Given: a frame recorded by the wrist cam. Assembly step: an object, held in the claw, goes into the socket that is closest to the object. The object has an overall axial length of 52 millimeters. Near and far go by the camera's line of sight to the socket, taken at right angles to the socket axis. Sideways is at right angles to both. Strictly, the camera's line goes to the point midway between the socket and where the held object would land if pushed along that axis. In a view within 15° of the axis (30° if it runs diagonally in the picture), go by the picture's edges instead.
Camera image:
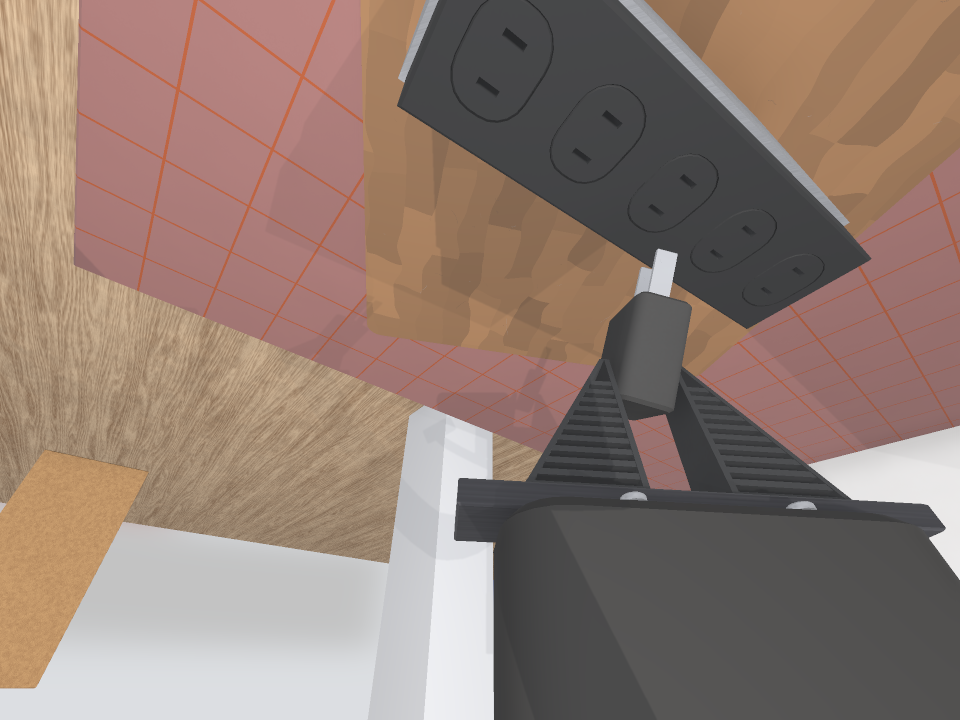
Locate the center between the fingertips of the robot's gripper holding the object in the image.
[633, 373]

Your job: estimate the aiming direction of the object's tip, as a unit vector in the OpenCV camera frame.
[0.28, -0.94, 0.22]

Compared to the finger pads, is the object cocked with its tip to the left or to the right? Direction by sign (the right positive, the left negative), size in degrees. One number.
13

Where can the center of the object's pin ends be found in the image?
[658, 260]

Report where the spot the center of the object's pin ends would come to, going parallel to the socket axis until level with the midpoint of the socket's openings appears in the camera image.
[643, 223]

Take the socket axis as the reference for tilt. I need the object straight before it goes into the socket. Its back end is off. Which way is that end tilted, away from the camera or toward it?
Away from the camera.

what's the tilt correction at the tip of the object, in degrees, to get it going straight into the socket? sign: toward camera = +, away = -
-10°

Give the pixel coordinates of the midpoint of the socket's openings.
[671, 196]

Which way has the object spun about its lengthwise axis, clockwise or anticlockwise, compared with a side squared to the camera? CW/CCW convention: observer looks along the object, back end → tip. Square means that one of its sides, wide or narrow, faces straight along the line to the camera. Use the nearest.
clockwise

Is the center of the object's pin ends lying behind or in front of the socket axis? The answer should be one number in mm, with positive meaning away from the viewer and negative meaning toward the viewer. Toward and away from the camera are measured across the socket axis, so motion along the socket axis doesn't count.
5.0

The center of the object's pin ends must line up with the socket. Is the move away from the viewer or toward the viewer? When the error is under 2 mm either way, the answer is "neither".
toward

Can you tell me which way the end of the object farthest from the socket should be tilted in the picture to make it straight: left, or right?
Right

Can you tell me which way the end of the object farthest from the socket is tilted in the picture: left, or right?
Left

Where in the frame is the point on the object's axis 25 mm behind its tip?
[643, 330]

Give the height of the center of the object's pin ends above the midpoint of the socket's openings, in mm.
20.8 mm

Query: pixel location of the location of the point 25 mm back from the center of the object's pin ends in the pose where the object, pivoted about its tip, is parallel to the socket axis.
[679, 316]

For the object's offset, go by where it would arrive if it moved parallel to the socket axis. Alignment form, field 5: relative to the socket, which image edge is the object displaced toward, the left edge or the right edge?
Left edge

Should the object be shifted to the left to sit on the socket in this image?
No

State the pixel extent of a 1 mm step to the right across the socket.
3.4

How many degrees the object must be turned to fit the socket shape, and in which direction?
28° clockwise

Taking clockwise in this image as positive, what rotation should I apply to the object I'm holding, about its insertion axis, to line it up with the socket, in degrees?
+28°

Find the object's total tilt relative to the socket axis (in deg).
28°
